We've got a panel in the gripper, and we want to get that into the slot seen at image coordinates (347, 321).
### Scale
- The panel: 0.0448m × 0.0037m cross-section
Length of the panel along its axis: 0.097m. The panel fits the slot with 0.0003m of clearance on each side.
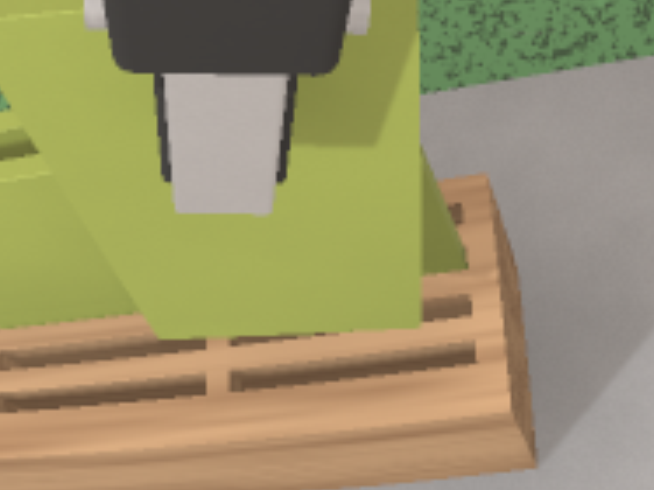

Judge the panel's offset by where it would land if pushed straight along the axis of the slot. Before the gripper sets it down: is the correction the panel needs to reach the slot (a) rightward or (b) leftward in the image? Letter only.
a

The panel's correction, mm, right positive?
7.1 mm

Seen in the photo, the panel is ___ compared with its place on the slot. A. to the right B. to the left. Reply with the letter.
B

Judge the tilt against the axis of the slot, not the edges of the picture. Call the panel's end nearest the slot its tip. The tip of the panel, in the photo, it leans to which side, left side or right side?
left

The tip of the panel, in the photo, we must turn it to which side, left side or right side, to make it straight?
right

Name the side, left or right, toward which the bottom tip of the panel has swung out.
left

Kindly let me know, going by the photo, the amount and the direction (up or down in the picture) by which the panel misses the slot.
Down, 4.4 mm

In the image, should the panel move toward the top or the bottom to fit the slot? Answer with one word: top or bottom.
top

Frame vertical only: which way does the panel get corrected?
Toward the top
